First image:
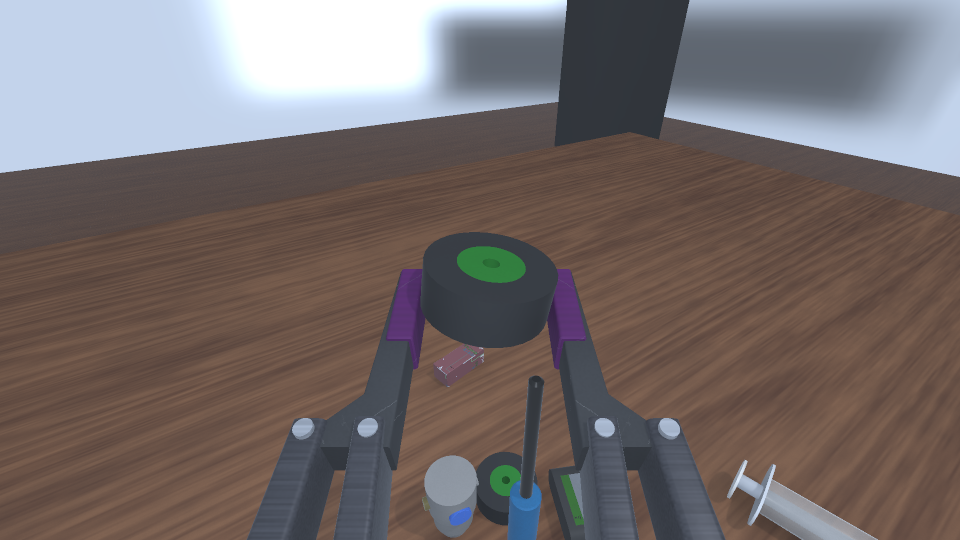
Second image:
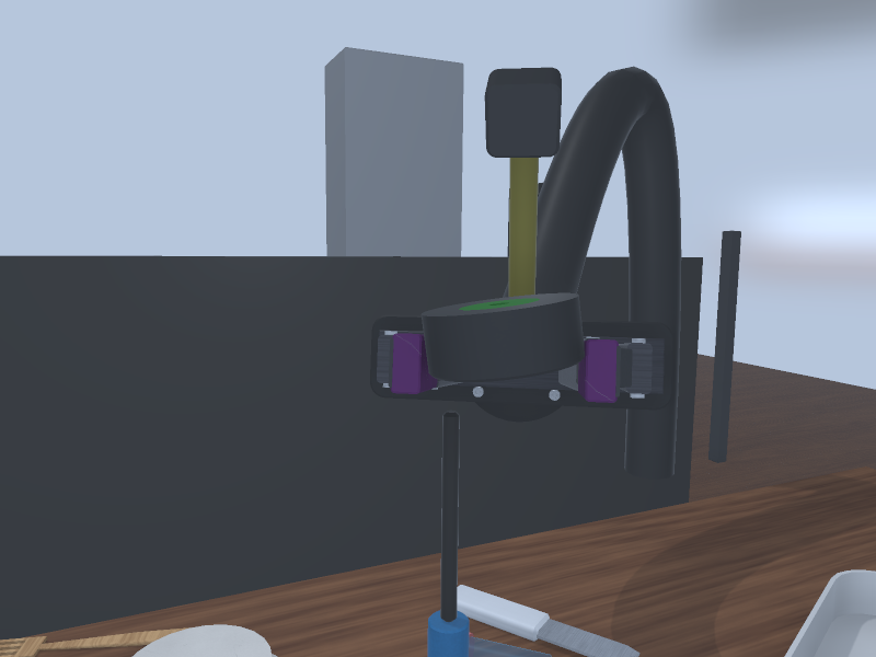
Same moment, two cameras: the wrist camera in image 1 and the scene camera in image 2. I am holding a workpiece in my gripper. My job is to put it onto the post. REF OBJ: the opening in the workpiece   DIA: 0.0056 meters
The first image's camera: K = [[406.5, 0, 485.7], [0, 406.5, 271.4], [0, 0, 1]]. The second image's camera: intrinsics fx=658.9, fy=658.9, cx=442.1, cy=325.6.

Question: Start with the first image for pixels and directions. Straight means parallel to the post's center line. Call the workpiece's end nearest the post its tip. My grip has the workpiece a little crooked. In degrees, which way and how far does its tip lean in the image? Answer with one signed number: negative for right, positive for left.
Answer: 8°
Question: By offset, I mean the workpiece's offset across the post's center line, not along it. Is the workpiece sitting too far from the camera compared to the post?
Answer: Yes
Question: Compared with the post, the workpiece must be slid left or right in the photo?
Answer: Right
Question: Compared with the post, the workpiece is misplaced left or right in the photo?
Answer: Left
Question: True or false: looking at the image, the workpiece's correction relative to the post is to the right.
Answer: True
